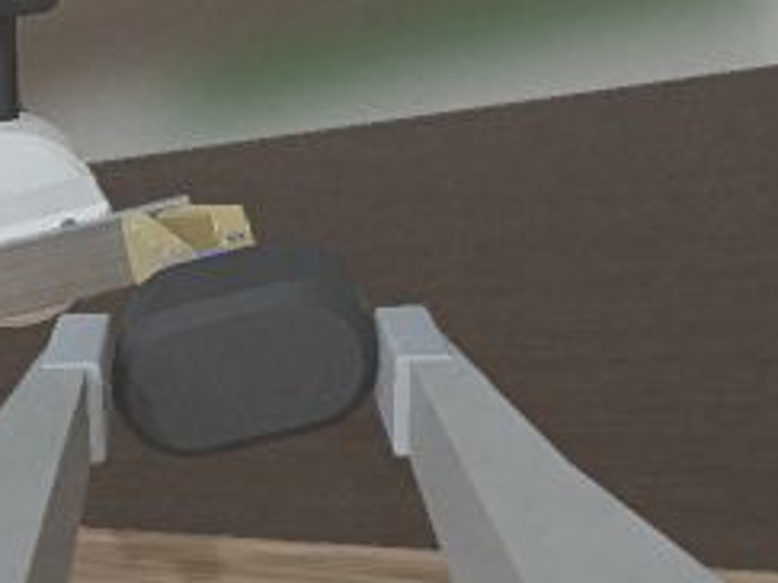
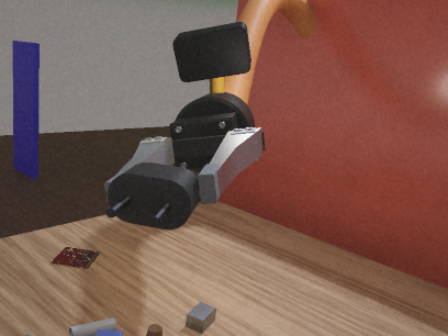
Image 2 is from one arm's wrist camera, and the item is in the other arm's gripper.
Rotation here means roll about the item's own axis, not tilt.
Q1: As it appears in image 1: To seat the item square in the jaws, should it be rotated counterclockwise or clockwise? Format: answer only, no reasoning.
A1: Clockwise
